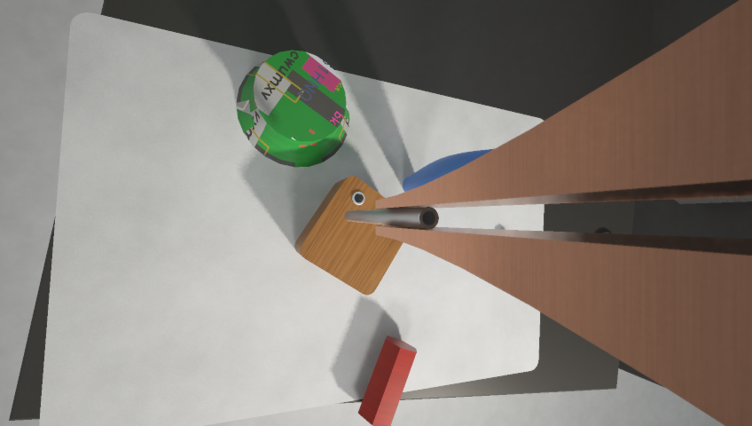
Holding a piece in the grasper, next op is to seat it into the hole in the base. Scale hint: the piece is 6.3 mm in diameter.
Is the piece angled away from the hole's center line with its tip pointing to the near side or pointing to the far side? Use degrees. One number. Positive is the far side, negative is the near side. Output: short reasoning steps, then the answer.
Tip at [349, 215]
50 mm back along its center line: [375, 216]
If it were straight, that would be at [381, 214]
The difference has a component of 6.1 px to the near side
At about 2.16 px/mm, that's 6.1 / 2.16 = 2.8 mm
Its rear end leans asin(2.8 / 50) = 3° that way, so its tip points to the far side
=> 3
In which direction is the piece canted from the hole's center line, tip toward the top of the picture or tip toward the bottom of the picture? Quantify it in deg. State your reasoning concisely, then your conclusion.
Tip at [349, 215]
50 mm back along its center line: [375, 216]
If it were straight, that would be at [381, 214]
The difference has a component of 1.1 px toward the bottom of the picture
At about 2.32 px/mm, that's 1.1 / 2.32 = 0.5 mm
Its rear end leans asin(0.5 / 50) = 1° that way, so its tip points toward the top of the picture
=> Up, 1°
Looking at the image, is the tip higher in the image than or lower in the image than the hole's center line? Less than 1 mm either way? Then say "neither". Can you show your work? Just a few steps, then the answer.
Tip at [349, 215], hole at [358, 198]
Gap along the axis ≈ 33.1 mm
Pushed straight in, it lands at [336, 216]
Its miss has a component of 15.1 px toward the bottom of the picture
Scale that way ≈ 1.44 px/mm
Offset = 15.1 / 1.44 = 10.5 mm
=> Lower
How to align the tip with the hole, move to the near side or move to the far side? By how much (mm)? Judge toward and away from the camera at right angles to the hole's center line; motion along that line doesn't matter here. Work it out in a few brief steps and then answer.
Tip at [349, 215], hole at [358, 198]
Gap along the axis ≈ 33.1 mm
Pushed straight in, it lands at [336, 216]
Its miss has a component of 24.9 px to the near side
Scale that way ≈ 1.39 px/mm
Offset = 24.9 / 1.39 = 17.9 mm
=> Far side, 17.9 mm
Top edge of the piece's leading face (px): [349, 210]
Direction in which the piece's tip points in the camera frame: [-0.31, -0.01, 0.95]
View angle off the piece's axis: 13°
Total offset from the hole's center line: 20.8 mm
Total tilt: 3°
